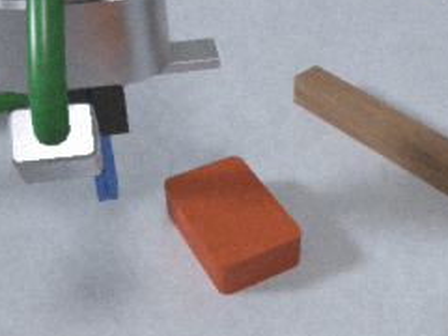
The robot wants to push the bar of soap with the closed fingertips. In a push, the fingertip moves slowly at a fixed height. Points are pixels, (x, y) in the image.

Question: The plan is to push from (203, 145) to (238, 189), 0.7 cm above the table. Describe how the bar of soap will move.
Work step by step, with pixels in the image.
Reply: In the image, it goes mostly down.
The center of mass is at (230, 220). Projected to the push's height, it's at (230, 226).
The push's line passes right of the center of mass.
Pushing down, right of the center of mass, turns it clockwise.
Answer: It slides, and turns clockwise by about 15° (seen from above).
